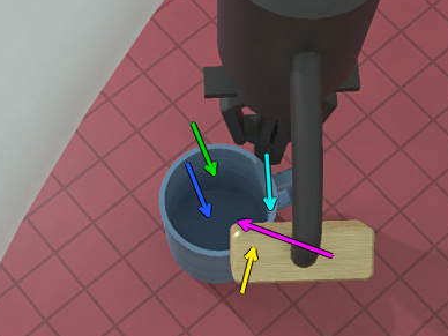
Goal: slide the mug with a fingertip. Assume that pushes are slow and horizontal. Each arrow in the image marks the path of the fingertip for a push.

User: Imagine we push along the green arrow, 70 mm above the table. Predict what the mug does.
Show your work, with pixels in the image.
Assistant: The push goes from (193, 124) to (214, 173).
In the image, it goes mostly down.
The center of mass is at (225, 217). Projected to the push's height, it's at (226, 202).
The push's line passes through the center of mass.
Pushing down, through the center of mass, slides it with almost no turn.
Answer: It slides along with almost no turn.
